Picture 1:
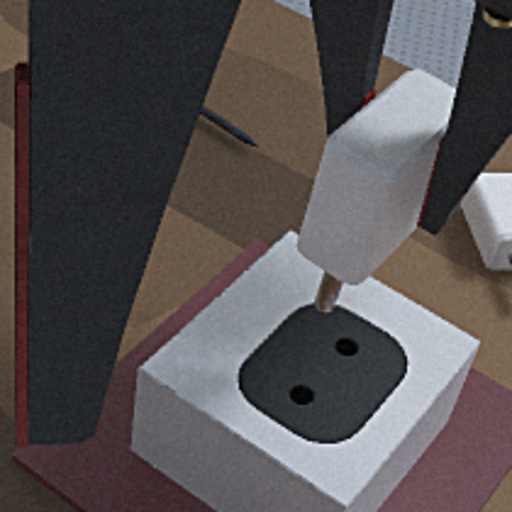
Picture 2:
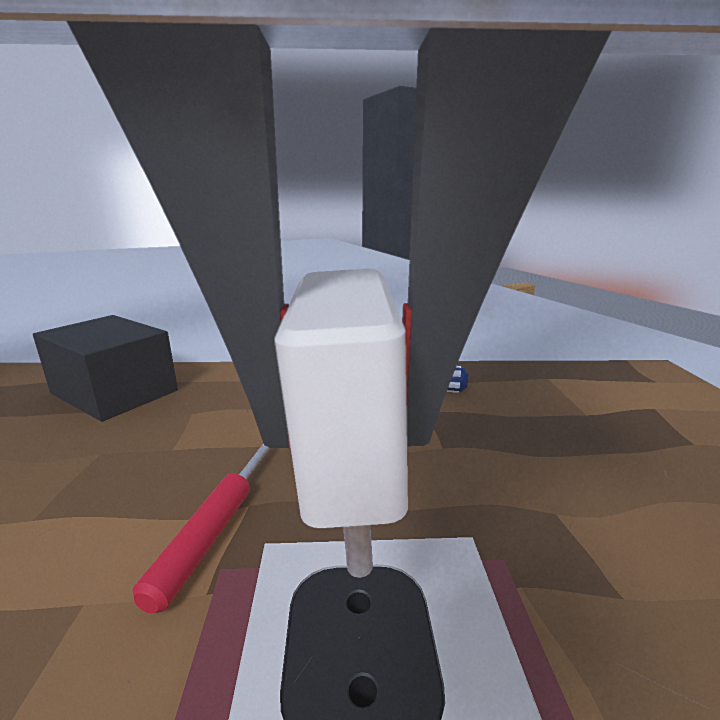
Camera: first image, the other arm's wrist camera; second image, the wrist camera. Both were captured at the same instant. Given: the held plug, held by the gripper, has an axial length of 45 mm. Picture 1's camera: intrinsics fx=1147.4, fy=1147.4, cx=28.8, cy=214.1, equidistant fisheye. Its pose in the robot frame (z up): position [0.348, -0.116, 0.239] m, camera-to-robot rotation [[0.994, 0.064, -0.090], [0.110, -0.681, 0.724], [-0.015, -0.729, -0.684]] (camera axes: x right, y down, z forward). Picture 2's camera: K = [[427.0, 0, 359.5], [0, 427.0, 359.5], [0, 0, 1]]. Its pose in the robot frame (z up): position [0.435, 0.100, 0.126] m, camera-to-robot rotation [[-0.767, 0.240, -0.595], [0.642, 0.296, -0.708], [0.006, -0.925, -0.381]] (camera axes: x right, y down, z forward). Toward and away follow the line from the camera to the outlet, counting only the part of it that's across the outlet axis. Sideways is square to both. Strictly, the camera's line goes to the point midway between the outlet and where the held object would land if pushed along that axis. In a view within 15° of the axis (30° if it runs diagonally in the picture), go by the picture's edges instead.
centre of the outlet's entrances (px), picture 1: (324, 369)
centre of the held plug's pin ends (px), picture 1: (348, 282)
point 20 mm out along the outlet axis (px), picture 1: (340, 311)
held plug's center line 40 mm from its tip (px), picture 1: (397, 139)
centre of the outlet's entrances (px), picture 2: (360, 641)
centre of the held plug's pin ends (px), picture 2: (358, 526)
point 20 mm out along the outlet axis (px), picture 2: (361, 572)
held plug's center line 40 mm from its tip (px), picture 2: (343, 326)
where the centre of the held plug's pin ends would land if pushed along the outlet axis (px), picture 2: (357, 635)
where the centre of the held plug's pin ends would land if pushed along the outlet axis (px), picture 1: (323, 373)
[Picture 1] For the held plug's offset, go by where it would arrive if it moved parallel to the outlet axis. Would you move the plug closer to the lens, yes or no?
No
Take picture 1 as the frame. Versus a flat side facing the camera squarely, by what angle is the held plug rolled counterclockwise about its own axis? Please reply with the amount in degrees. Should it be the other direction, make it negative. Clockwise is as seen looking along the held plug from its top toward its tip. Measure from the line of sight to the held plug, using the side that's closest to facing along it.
-19
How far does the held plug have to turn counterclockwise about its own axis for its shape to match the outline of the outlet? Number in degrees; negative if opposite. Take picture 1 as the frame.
+1
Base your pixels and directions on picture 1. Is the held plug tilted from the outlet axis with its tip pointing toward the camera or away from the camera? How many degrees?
0 degrees
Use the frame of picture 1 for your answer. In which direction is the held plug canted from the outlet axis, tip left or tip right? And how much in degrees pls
left, 4 degrees
